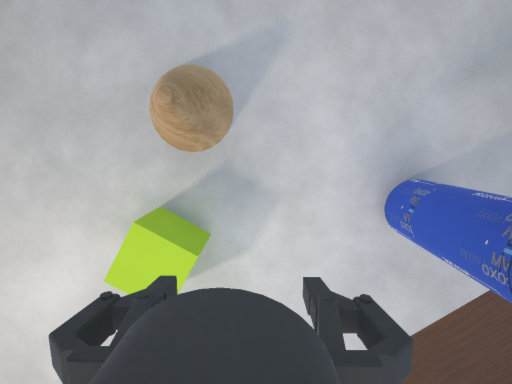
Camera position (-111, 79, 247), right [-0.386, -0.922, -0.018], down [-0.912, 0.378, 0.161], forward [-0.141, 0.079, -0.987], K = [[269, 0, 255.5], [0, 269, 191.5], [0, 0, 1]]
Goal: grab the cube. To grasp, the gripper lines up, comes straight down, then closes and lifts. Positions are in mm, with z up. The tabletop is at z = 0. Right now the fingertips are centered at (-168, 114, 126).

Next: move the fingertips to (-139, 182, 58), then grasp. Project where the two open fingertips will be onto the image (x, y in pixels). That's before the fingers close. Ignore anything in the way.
(106, 238) and (188, 238)

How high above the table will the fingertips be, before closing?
58 mm

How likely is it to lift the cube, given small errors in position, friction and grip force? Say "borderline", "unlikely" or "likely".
unlikely

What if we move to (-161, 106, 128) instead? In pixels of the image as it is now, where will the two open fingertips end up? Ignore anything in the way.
(185, 269) and (314, 271)

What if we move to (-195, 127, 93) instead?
(193, 302) and (291, 304)
